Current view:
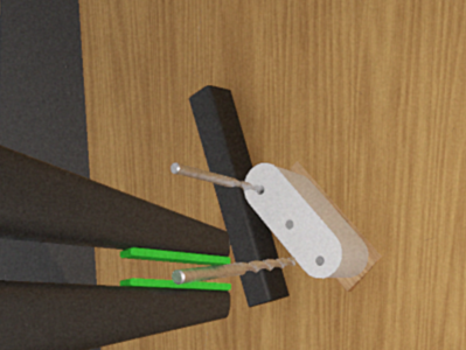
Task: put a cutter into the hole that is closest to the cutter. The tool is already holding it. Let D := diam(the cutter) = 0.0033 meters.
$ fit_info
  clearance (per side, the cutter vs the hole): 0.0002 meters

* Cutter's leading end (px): [293, 261]
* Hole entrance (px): [319, 260]
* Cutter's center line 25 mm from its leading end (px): [256, 266]
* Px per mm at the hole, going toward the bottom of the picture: 2.7
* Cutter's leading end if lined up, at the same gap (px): [289, 259]
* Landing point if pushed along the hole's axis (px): [323, 263]
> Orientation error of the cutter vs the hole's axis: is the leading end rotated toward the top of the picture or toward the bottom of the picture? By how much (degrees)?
4° up
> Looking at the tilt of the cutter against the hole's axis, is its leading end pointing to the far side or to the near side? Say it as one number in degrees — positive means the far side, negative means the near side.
7
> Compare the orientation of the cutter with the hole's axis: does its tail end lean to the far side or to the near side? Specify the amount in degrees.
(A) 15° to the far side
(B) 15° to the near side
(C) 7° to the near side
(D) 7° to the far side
C
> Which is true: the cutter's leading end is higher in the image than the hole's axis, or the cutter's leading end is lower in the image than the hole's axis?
Lower
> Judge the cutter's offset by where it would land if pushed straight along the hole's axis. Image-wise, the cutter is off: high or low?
Low
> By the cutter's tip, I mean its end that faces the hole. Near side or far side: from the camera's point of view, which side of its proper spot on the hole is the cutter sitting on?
Near side
